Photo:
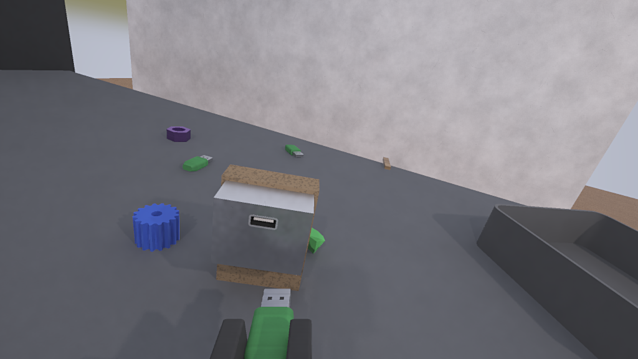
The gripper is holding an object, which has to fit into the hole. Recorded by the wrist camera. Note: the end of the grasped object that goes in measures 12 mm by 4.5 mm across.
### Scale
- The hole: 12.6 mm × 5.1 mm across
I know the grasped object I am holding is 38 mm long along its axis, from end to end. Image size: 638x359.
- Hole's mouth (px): (263, 222)
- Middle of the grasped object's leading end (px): (277, 292)
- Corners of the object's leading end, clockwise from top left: (264, 288), (290, 288), (290, 295), (265, 295)
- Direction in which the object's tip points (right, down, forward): [-0.01, -0.41, 0.91]
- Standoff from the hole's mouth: 21.9 mm
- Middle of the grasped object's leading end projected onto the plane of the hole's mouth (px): (283, 260)
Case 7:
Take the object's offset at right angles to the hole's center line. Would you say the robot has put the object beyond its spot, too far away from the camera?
Yes
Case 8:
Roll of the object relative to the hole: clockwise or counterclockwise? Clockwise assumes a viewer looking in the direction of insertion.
Counterclockwise
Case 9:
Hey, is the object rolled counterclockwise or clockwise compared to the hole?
Counterclockwise
